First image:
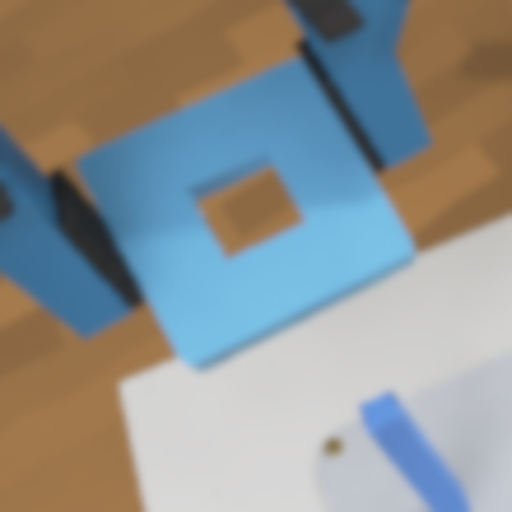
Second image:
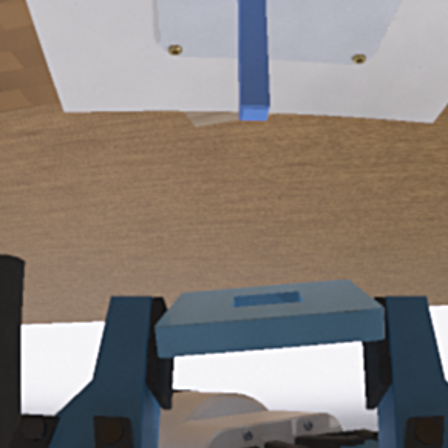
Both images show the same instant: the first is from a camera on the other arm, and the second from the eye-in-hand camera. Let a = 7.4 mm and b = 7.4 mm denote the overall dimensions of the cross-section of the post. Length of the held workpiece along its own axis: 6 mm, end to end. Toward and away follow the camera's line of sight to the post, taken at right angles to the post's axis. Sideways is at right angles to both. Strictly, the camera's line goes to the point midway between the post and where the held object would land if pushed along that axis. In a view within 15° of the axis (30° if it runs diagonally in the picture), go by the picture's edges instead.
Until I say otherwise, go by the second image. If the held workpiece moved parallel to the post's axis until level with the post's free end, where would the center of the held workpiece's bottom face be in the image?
[260, 89]
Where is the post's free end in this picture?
[254, 115]
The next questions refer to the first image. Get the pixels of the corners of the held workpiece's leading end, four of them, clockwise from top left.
[85, 172], [309, 69], [421, 261], [196, 377]
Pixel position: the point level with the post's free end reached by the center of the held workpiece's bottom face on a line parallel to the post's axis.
[363, 362]
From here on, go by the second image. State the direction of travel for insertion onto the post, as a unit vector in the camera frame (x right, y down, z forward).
[-0.03, -0.97, 0.22]
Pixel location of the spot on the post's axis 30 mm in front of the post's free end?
[257, 223]
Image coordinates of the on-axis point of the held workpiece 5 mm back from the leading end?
[268, 322]
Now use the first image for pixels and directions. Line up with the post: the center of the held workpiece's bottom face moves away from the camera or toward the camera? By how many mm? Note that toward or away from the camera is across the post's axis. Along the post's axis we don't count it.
toward, 12.1 mm
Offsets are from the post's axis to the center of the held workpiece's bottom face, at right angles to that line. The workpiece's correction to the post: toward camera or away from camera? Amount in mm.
Toward camera, 12.1 mm.
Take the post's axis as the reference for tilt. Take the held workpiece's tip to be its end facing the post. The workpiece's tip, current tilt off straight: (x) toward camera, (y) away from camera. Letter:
y
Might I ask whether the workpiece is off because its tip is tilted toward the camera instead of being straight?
No
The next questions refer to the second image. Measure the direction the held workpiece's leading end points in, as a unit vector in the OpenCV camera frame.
[-0.08, -0.99, -0.15]
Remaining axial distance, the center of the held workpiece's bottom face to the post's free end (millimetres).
51.2 mm
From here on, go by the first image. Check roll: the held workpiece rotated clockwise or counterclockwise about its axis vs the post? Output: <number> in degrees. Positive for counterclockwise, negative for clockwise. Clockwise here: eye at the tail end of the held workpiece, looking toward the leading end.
+7
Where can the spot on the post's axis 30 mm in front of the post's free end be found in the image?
[320, 334]
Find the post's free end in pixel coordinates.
[378, 409]
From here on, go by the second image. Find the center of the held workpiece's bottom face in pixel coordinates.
[267, 298]
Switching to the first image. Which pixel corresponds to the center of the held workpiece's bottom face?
[254, 217]
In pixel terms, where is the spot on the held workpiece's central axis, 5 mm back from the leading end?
[247, 207]
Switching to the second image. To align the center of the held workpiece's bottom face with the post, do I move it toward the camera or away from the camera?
away
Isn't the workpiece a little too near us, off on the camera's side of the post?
Yes
